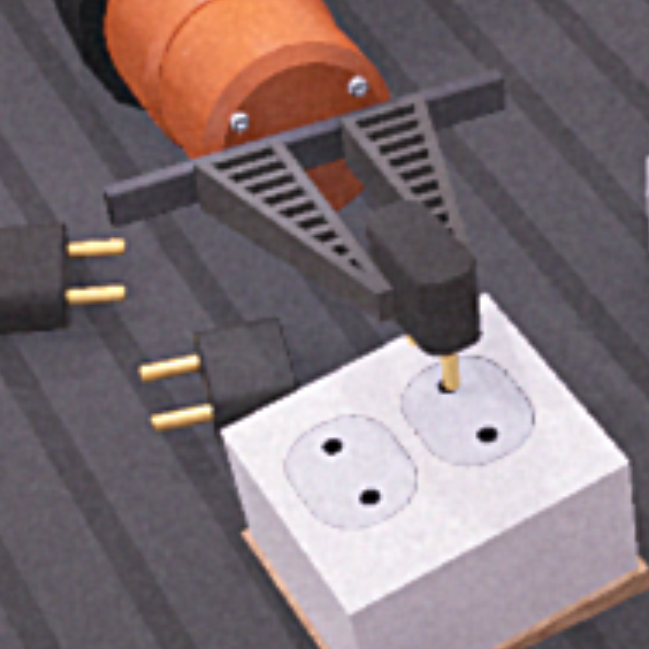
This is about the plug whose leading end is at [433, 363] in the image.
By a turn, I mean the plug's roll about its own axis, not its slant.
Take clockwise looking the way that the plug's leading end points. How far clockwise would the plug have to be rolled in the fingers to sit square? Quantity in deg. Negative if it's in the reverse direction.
+6
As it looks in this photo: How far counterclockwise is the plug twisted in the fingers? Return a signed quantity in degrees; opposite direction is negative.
+6
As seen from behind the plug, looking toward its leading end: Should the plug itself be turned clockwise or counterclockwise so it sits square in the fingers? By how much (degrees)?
6° clockwise
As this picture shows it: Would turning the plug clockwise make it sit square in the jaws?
Yes
